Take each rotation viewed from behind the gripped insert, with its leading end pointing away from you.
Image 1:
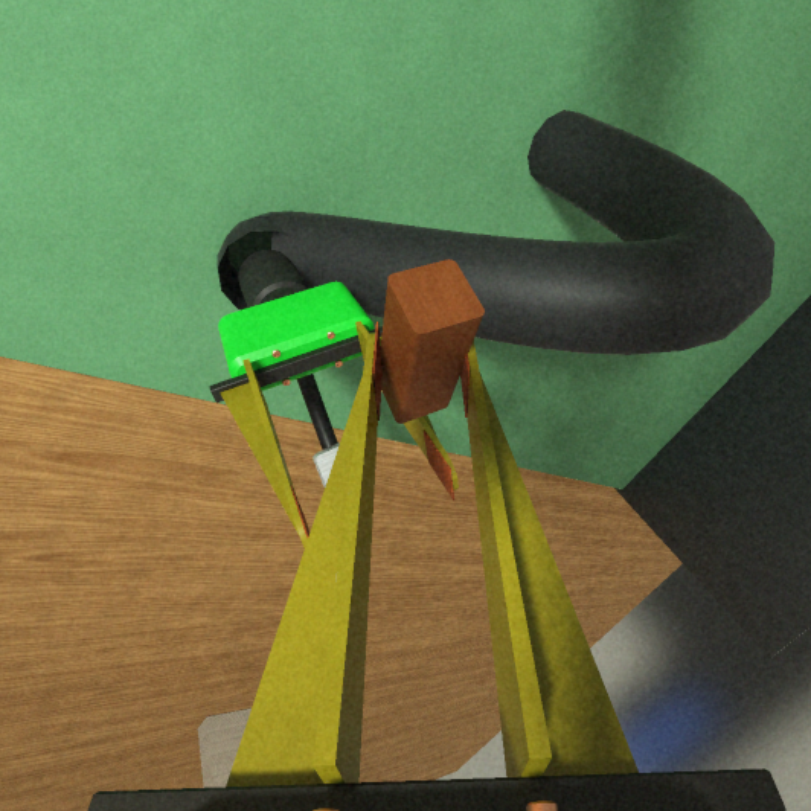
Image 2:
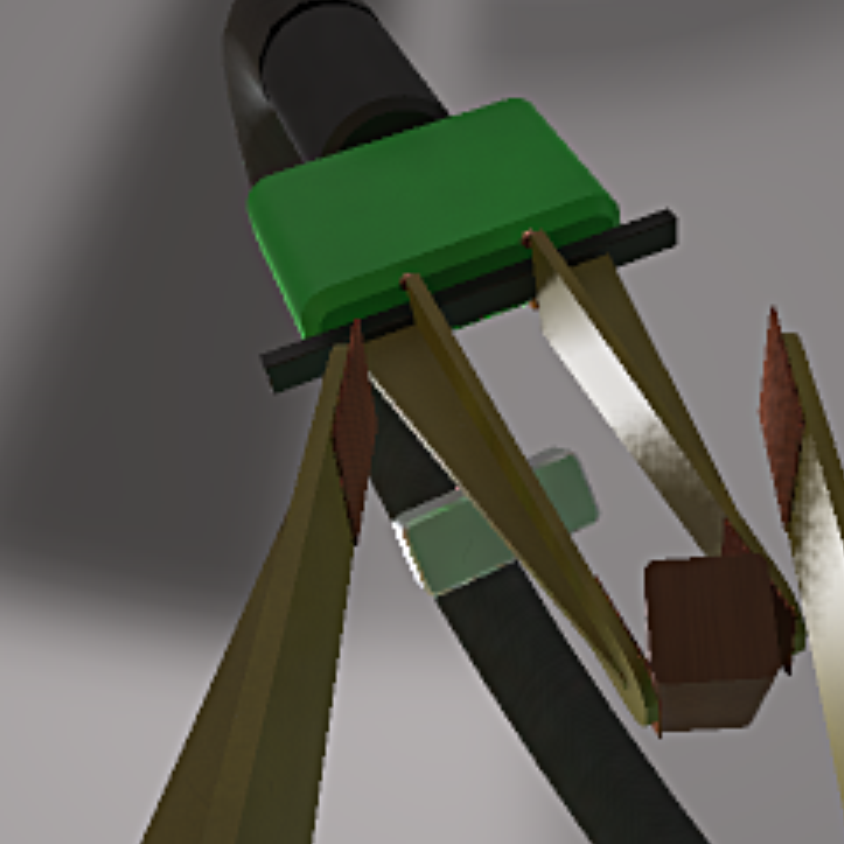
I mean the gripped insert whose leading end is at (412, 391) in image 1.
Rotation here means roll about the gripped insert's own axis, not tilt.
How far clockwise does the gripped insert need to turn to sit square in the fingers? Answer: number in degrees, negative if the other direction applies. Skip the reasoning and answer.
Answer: +22

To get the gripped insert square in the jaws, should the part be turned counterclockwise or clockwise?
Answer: Clockwise
